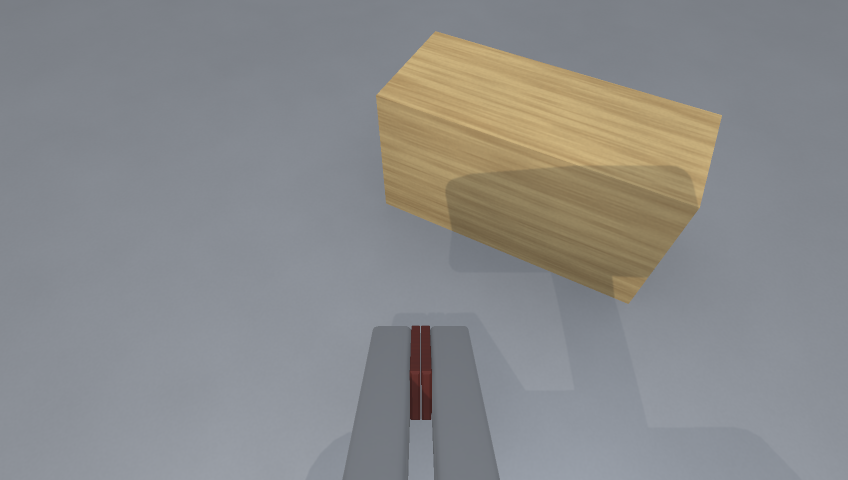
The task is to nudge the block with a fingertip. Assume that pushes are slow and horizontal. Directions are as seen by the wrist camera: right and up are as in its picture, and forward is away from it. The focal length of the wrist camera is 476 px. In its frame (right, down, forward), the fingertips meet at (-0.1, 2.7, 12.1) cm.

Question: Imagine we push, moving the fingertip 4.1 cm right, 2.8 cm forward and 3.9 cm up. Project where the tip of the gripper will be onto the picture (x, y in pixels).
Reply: (550, 201)

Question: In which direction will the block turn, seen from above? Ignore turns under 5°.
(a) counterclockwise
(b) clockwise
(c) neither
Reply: a

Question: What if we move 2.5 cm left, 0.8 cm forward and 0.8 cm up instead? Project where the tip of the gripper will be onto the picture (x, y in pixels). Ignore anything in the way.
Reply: (327, 308)
